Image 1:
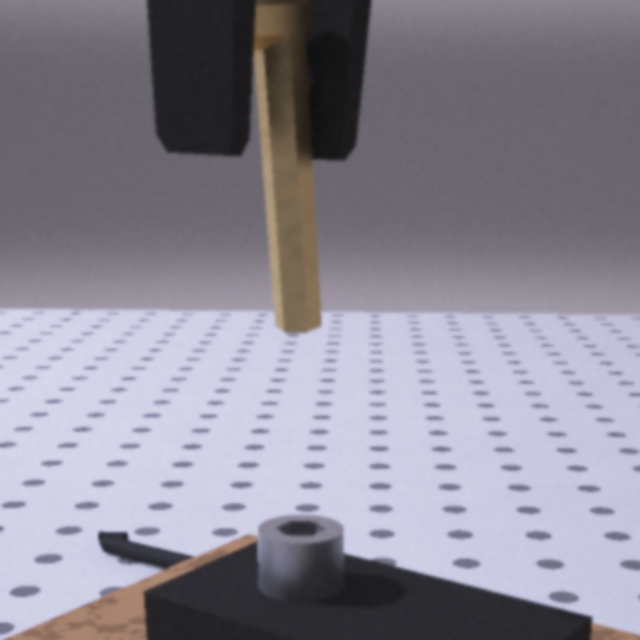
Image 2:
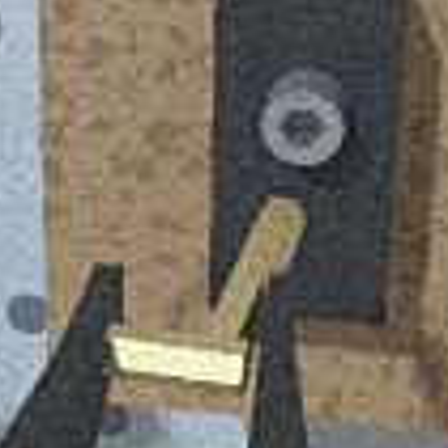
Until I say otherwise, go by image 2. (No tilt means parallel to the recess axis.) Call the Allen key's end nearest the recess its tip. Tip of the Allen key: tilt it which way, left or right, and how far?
6° to the left

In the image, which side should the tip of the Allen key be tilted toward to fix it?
Left

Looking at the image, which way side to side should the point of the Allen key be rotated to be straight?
Left
